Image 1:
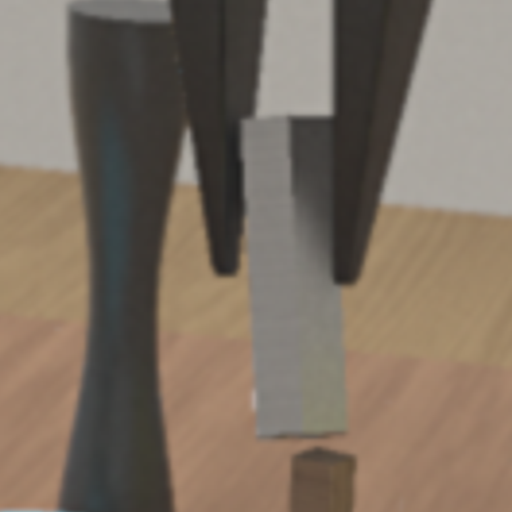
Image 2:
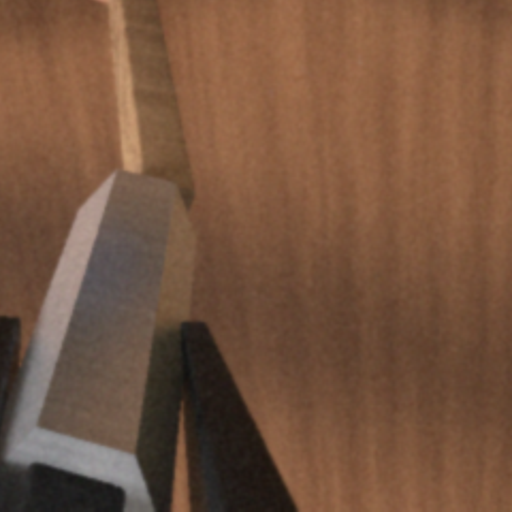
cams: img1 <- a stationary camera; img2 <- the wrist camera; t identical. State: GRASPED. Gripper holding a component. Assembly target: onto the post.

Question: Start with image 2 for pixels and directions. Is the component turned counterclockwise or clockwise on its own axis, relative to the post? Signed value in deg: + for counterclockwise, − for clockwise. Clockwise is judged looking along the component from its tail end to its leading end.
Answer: 4
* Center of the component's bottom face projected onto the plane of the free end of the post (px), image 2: (135, 209)
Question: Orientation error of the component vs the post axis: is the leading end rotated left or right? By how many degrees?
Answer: Right, 9°
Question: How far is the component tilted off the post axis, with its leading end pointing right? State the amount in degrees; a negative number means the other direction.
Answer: 9
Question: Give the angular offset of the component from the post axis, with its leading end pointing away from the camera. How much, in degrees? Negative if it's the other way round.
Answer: 17
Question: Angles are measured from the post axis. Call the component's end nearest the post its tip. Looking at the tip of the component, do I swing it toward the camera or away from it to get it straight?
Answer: Toward
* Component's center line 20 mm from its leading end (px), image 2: (112, 332)
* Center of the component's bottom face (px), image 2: (137, 223)
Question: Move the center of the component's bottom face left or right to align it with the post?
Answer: Right
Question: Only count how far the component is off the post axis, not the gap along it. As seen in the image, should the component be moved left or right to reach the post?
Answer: Right
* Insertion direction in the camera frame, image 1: [-0.07, 0.92, 0.39]
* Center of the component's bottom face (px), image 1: (302, 437)
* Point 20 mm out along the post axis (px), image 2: (185, 361)
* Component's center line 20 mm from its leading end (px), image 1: (294, 280)
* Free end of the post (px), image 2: (162, 207)
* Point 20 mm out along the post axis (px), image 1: (332, 303)
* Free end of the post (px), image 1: (324, 455)
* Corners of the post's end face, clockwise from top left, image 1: (289, 456), (316, 446), (358, 455), (331, 465)
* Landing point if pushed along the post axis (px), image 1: (301, 453)
